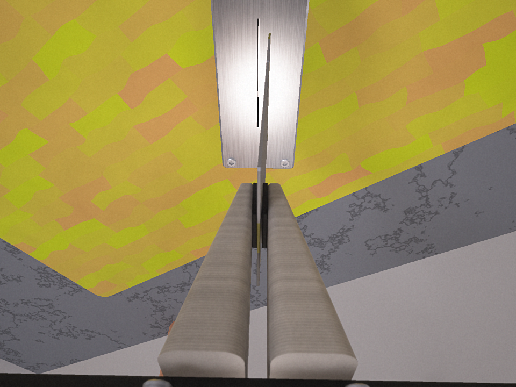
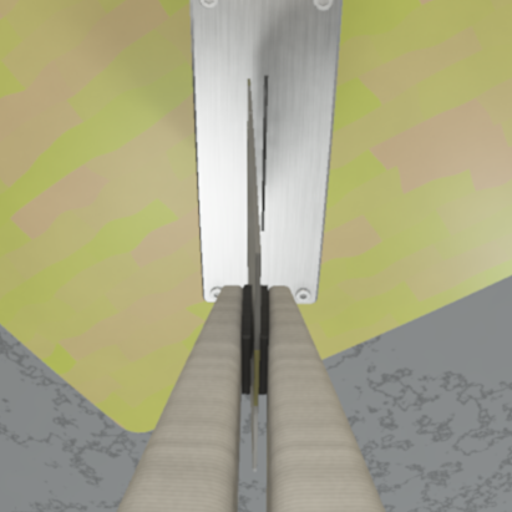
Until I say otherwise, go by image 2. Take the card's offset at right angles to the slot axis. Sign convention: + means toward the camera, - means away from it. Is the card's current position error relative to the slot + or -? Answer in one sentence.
The error is +.
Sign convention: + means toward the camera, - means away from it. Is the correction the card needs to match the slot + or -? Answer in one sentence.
The correction is -.
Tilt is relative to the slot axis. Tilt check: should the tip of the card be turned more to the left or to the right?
right
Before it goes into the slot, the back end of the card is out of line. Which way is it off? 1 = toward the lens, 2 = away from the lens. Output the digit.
1
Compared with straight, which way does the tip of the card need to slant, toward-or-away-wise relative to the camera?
Toward the camera
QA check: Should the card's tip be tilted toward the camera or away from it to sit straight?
The tip should be tilted 2.5° toward the camera.
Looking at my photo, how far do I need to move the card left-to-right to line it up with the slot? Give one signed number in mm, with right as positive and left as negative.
+5 mm
